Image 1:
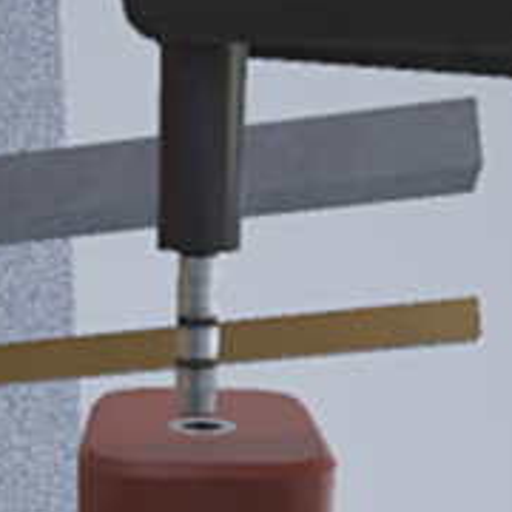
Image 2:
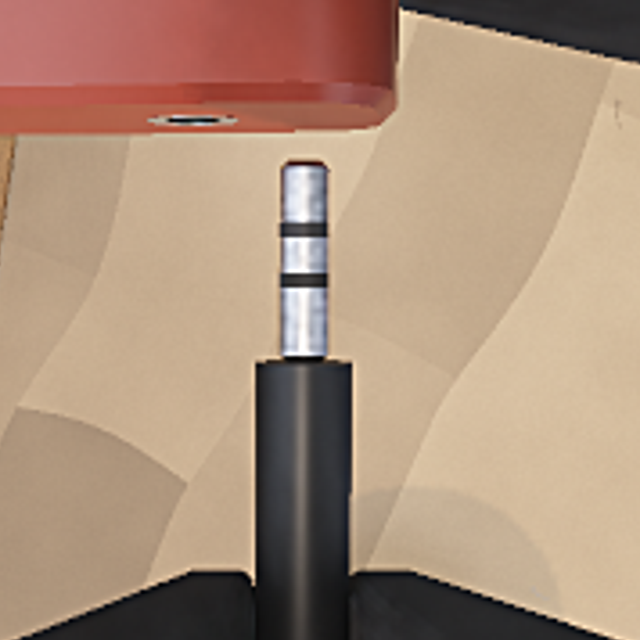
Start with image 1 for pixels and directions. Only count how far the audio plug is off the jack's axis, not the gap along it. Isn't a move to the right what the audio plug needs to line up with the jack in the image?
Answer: Yes
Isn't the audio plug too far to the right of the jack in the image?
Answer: No
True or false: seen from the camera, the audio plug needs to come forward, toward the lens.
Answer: False
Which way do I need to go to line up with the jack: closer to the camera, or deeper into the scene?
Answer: Deeper into the scene.
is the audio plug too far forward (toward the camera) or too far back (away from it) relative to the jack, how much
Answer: too far forward, 7.7 mm
